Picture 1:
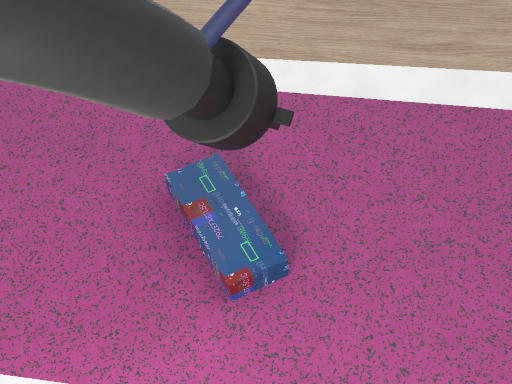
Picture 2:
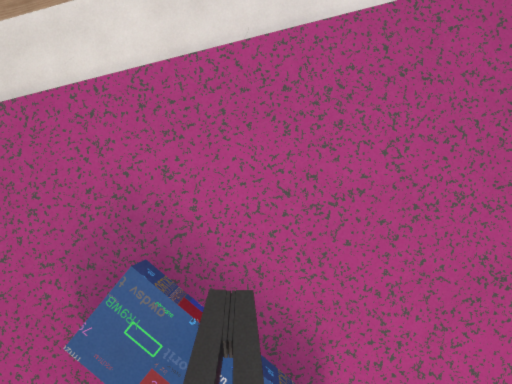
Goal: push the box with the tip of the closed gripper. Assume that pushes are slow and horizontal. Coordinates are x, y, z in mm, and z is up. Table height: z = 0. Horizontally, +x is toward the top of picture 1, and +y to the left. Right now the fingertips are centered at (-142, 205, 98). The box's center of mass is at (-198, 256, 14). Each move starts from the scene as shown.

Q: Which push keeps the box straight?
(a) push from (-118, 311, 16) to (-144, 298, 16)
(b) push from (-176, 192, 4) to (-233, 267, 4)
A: (a)
